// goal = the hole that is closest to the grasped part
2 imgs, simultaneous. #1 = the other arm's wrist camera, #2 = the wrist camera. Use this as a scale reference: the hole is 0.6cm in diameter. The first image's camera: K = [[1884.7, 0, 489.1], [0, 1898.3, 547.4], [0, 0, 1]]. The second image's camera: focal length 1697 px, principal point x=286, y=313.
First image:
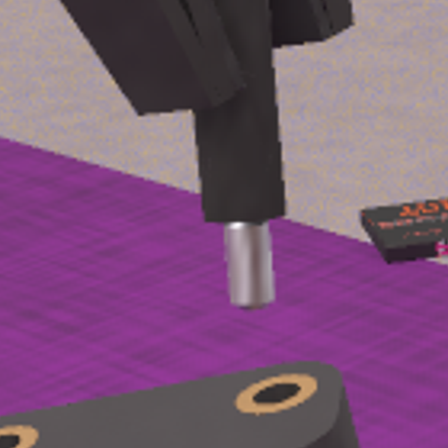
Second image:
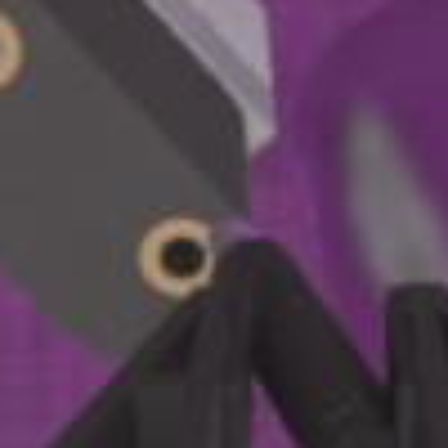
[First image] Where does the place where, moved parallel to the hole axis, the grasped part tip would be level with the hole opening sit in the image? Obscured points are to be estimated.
x=270, y=368
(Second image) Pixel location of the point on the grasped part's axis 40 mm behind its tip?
x=333, y=407
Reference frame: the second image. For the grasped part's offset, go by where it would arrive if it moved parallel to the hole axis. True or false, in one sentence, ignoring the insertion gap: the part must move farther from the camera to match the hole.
True, it must move farther from the camera.
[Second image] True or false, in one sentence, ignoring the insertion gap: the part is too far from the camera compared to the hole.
False, it is not too far from the camera.
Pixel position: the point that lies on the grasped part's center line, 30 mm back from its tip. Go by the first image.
x=230, y=53
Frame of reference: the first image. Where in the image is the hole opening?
x=276, y=394
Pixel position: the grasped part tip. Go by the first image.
x=253, y=307
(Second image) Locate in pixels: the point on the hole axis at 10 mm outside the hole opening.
x=181, y=296
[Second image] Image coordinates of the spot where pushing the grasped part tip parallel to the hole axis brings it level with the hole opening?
x=225, y=208
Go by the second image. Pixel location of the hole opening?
x=182, y=257
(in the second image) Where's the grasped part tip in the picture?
x=226, y=238
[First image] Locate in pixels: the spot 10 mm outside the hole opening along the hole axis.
x=255, y=318
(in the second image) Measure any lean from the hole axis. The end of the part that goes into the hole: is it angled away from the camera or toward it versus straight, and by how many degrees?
Away from the camera, 2°
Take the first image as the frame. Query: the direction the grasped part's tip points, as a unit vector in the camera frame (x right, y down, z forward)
[0.05, 0.95, 0.31]
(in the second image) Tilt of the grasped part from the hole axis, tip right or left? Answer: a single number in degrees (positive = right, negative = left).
-14
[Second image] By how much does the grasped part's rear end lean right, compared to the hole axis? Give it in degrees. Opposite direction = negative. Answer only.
14
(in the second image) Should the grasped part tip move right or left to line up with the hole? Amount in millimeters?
left, 5.2 mm
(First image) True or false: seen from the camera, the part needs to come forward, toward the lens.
True
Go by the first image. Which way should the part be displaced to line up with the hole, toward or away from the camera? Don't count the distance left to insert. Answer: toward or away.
toward
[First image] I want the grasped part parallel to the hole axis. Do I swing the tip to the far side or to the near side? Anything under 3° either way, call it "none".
far side
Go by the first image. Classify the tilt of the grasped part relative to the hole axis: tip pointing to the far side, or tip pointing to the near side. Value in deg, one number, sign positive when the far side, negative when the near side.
-10
